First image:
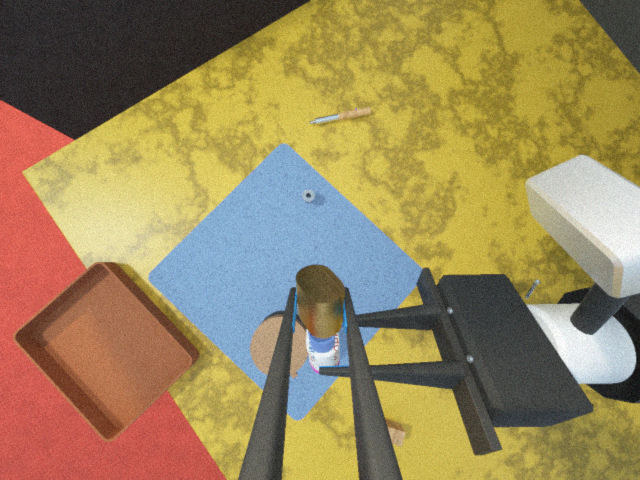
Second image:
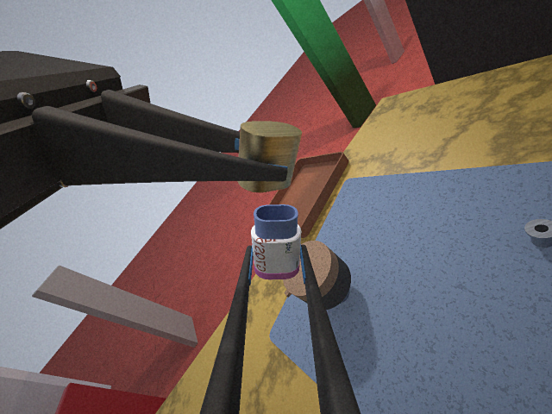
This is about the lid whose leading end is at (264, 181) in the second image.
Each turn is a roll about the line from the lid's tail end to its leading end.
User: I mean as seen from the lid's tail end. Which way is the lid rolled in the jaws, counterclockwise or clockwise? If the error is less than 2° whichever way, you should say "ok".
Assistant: counterclockwise

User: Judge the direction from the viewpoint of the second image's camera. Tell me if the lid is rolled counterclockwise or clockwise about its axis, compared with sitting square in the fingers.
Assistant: counterclockwise
